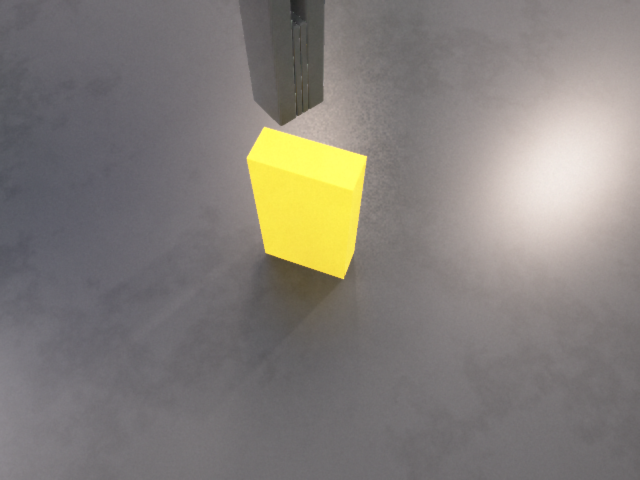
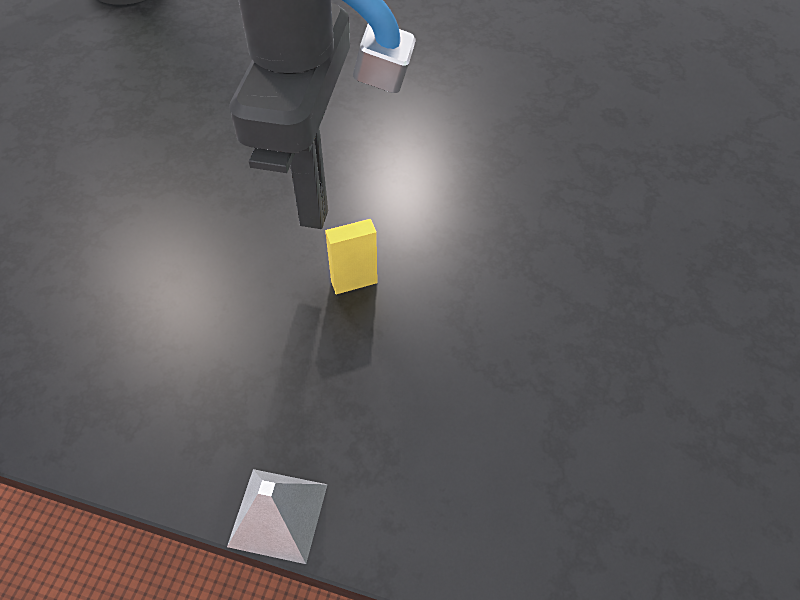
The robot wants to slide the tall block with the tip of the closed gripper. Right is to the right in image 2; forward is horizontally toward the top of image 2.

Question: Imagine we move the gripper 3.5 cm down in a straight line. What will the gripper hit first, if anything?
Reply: Nothing
